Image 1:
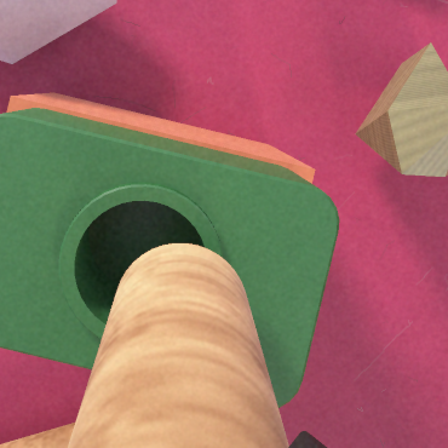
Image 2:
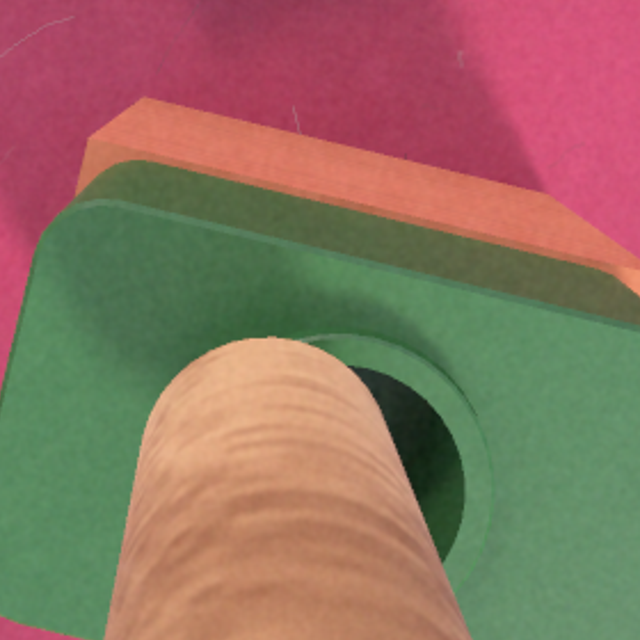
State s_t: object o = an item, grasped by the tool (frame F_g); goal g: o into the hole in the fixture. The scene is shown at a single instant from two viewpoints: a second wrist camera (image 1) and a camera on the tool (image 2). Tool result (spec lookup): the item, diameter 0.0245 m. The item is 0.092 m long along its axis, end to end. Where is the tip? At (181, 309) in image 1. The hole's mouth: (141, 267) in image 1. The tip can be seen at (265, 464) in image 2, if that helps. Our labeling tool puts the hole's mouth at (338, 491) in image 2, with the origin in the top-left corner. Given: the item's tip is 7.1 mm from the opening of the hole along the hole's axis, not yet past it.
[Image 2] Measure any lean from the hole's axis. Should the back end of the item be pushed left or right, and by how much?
Left, 3°
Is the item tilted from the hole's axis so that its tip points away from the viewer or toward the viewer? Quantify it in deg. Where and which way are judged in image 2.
1 degree away
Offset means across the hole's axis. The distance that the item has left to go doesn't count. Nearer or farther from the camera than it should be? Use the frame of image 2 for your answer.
nearer
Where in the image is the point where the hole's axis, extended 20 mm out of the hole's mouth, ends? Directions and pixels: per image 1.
(138, 303)
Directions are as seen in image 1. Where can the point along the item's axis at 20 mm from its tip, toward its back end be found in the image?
(180, 358)
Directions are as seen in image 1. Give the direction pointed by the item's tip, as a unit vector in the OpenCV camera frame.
[0.04, -0.01, 1.00]
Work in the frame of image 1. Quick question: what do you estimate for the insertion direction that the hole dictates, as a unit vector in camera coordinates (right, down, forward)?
[0.00, 0.00, 1.00]
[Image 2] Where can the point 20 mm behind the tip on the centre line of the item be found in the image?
(275, 558)
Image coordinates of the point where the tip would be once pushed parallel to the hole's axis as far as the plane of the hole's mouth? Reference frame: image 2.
(266, 436)
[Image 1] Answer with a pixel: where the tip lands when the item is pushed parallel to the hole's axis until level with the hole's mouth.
(179, 296)
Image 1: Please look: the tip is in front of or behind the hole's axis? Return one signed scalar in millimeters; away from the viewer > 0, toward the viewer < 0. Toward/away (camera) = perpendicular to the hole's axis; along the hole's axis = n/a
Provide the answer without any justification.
5.7
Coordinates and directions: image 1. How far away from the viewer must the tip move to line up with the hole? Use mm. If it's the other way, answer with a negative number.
-5.7
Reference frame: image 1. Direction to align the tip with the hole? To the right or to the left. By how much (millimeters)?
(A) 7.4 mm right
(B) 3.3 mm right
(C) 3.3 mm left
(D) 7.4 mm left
D
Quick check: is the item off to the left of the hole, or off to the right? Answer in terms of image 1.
It's off to the right.
